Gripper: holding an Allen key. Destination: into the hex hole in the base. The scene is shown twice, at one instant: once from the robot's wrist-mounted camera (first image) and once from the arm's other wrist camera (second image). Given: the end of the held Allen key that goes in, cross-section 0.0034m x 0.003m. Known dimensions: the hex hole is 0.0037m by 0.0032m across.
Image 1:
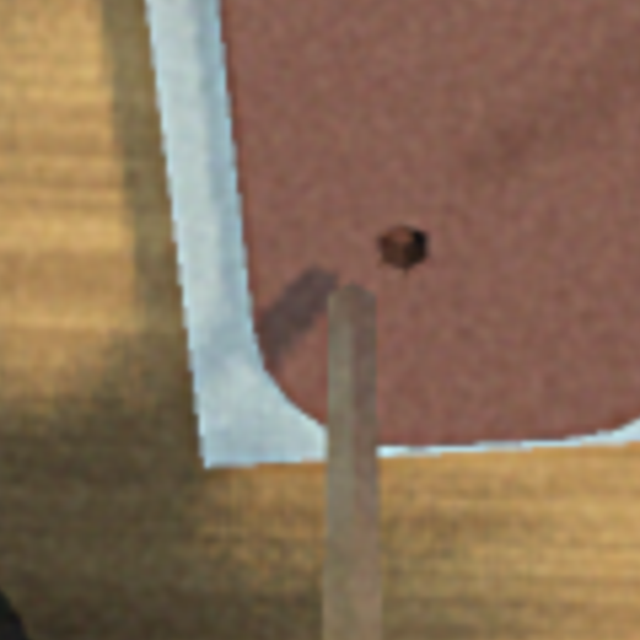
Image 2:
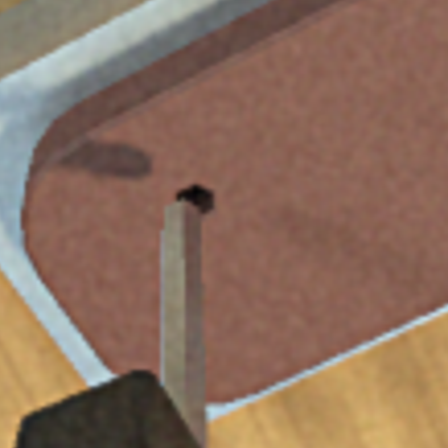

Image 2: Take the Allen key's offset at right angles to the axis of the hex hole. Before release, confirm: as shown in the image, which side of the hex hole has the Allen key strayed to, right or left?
Left
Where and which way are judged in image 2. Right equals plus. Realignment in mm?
1.2 mm
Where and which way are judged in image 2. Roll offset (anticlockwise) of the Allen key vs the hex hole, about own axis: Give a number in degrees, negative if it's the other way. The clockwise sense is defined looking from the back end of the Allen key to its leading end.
-4
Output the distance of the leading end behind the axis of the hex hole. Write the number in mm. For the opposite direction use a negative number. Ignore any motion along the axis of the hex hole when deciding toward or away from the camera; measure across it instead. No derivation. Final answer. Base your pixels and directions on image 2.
-3.3
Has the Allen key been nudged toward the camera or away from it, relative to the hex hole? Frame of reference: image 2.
Toward it
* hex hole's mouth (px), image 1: (404,250)
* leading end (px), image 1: (352,303)
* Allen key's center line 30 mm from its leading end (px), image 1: (352,601)
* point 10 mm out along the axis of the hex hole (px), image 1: (407,329)
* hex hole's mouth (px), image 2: (195,203)
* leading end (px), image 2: (181,215)
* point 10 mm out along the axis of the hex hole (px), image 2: (197,264)
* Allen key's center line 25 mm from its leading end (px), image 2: (184,398)
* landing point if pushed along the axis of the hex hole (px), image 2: (180,172)
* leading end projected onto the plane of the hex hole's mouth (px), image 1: (352,247)
